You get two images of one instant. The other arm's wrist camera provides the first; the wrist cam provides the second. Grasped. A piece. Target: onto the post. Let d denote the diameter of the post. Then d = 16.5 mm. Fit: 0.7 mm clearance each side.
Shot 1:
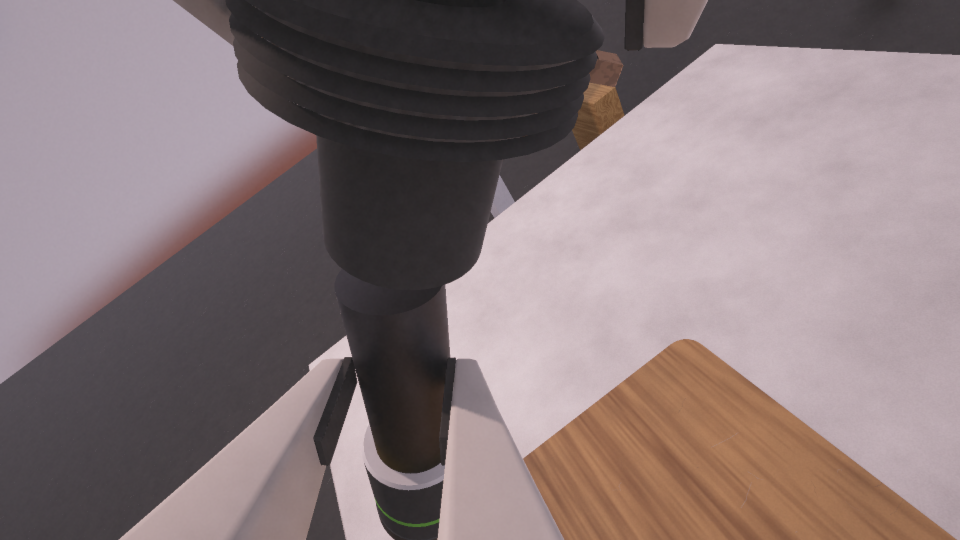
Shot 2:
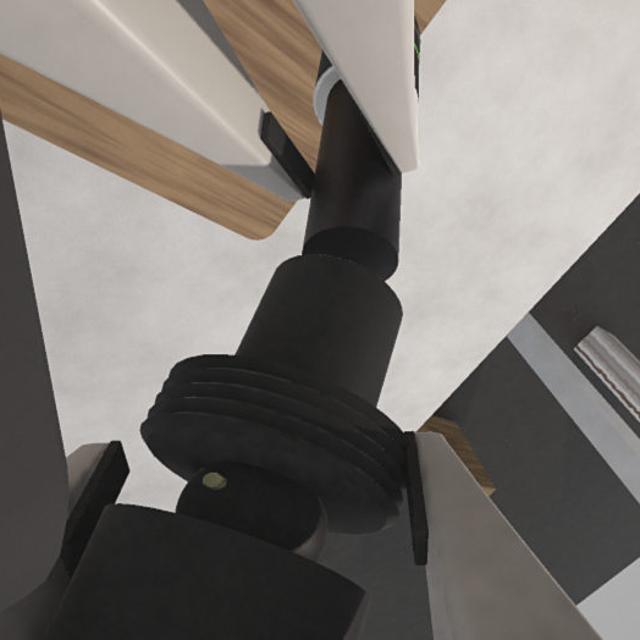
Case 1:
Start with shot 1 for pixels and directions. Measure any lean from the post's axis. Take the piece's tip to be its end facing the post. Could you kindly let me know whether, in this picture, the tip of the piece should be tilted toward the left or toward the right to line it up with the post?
The tip should be tilted toward the right.
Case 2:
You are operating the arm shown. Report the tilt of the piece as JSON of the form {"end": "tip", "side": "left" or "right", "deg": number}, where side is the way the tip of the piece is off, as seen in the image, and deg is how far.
{"end": "tip", "side": "left", "deg": 9}
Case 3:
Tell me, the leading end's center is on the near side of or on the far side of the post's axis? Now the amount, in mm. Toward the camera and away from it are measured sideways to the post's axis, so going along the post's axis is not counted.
Far side, 1.3 mm
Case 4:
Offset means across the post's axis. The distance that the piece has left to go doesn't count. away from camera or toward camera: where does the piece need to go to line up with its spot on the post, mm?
toward camera, 1.3 mm
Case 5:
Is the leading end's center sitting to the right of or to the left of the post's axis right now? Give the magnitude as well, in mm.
Right, 3.0 mm
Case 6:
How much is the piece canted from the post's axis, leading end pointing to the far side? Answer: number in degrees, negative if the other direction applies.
8
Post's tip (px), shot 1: [390, 277]
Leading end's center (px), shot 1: [405, 235]
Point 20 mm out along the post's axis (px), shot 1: [370, 152]
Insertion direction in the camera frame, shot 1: [0.01, 0.79, 0.61]
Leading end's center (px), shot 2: [337, 299]
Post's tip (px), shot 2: [350, 259]
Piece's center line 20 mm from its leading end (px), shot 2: [297, 404]
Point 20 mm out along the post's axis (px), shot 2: [339, 363]
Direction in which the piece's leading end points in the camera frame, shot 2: [0.27, -0.79, 0.56]
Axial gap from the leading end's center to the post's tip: 6.4 mm
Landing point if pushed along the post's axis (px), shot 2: [340, 269]
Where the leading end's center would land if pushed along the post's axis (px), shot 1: [409, 269]
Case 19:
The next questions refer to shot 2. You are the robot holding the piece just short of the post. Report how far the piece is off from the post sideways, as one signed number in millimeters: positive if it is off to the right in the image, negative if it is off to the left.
-1.4 mm
